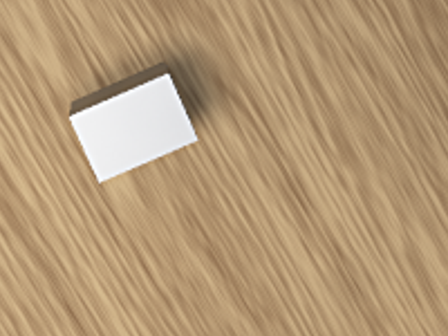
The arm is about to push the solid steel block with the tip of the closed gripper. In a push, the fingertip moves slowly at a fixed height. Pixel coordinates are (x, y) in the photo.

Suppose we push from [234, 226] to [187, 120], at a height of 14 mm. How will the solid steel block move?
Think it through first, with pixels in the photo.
In the photo, it goes mostly up.
The center of mass is at [132, 120].
The push's line passes right of the center of mass.
Pushing up, right of the center of mass, turns it counterclockwise.
Answer: It slides, and turns counterclockwise by about 40° (seen from above).
